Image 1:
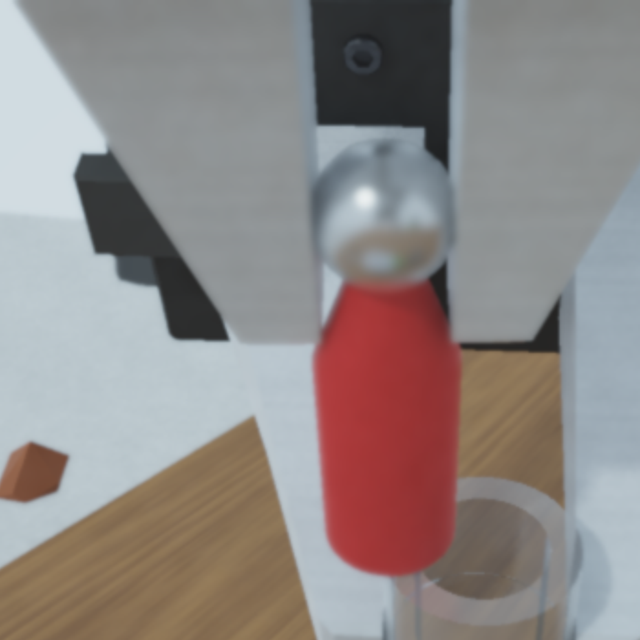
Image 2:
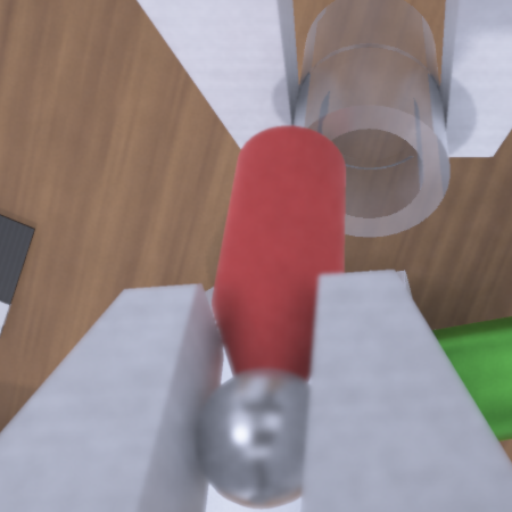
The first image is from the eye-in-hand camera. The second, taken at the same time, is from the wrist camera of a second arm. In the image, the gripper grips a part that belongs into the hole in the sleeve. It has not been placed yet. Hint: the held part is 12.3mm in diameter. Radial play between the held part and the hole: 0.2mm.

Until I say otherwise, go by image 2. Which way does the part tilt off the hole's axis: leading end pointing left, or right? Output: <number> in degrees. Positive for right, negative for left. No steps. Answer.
-1

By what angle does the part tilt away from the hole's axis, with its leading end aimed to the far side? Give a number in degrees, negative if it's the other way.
-2

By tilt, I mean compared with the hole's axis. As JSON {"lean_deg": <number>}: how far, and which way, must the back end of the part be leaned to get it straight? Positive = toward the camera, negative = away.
{"lean_deg": 2}

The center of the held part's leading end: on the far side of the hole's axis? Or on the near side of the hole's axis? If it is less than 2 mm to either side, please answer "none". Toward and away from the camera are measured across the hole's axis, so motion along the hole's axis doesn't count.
none

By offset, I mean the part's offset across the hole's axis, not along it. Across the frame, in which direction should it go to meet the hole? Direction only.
right

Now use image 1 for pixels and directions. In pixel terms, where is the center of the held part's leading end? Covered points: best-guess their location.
(390, 528)

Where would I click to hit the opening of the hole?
(482, 547)

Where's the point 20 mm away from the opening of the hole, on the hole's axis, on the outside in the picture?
(489, 382)

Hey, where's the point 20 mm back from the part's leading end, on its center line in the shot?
(386, 370)

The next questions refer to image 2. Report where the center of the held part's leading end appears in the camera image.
(291, 167)

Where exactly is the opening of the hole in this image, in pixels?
(368, 175)

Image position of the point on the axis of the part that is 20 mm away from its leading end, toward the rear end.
(278, 298)

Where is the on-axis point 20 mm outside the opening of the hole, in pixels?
(367, 299)

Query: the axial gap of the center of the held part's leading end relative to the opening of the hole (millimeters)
0.4

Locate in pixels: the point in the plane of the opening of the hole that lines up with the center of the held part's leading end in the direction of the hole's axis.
(292, 165)

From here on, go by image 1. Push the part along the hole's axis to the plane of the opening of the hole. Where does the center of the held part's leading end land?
(390, 531)
